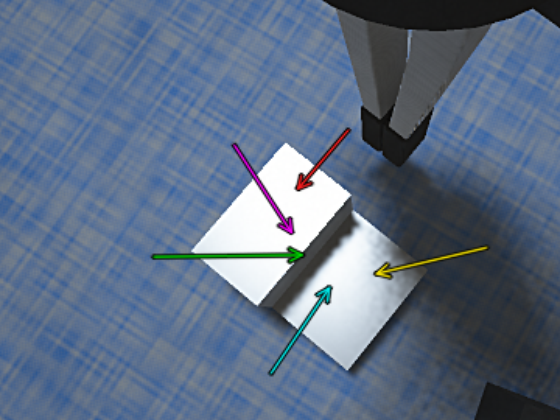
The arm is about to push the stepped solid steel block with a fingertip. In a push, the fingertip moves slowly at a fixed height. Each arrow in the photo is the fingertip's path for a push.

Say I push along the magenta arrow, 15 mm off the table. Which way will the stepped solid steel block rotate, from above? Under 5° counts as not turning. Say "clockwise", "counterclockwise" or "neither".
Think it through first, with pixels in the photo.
The push goes from [234, 145] to [291, 232].
In the photo, it goes mostly down.
The center of mass is at [304, 251].
The push's line passes through the center of mass.
Pushing down, through the center of mass, slides it with almost no turn.
Answer: neither
